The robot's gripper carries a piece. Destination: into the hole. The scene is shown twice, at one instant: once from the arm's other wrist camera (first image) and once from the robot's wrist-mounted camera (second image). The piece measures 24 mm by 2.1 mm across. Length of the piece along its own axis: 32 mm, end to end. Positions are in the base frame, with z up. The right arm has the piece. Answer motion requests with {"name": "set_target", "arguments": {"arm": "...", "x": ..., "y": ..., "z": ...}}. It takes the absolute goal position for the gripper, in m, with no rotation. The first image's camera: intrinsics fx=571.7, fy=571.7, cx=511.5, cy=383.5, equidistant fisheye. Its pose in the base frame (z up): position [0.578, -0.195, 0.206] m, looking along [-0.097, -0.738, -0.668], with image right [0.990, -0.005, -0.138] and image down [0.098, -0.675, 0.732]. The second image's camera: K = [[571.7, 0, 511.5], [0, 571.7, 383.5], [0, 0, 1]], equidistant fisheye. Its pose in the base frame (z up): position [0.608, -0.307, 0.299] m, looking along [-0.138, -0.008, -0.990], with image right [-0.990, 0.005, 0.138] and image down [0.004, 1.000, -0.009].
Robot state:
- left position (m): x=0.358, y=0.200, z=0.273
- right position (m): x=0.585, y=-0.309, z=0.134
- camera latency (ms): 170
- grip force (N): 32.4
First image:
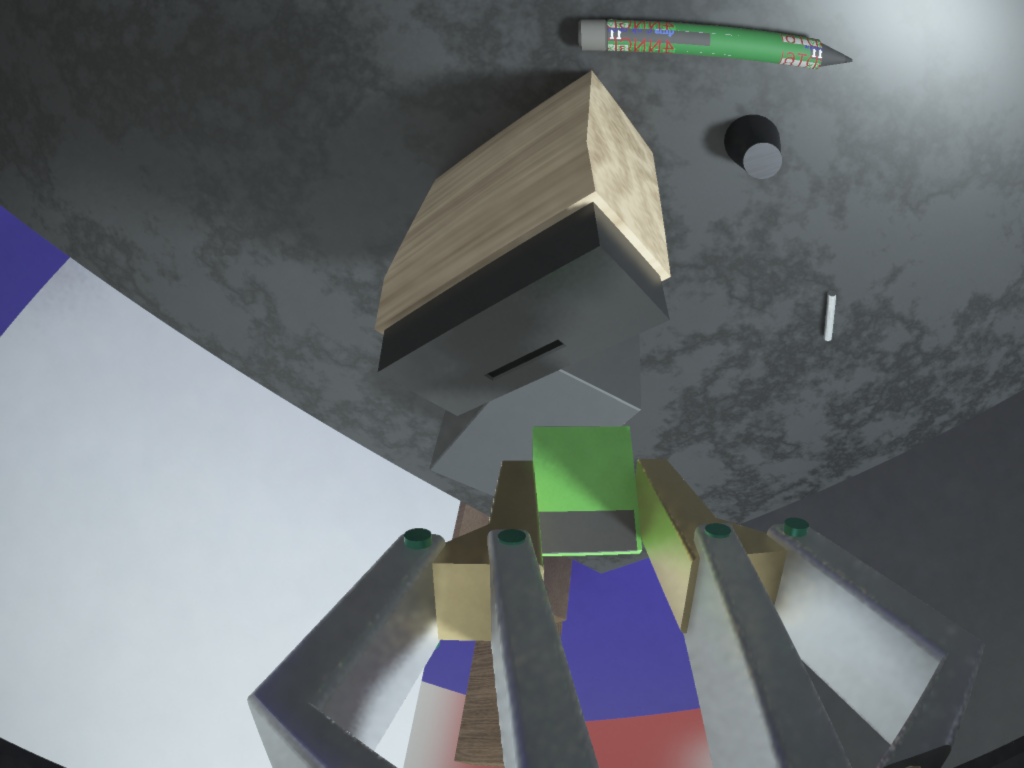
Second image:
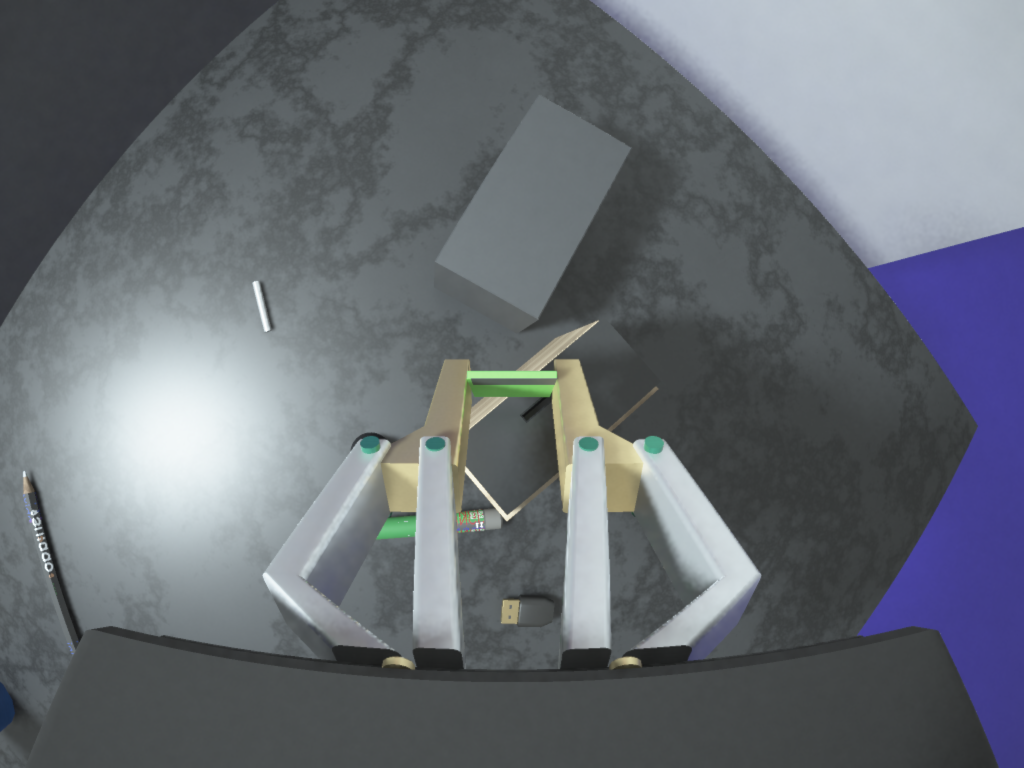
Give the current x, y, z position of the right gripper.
x=0.585, y=-0.309, z=0.134
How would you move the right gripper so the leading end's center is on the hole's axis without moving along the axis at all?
{"name": "set_target", "arguments": {"arm": "right", "x": 0.571, "y": -0.312, "z": 0.135}}
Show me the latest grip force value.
32.4 N
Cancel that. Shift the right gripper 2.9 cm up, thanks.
{"name": "set_target", "arguments": {"arm": "right", "x": 0.585, "y": -0.309, "z": 0.163}}
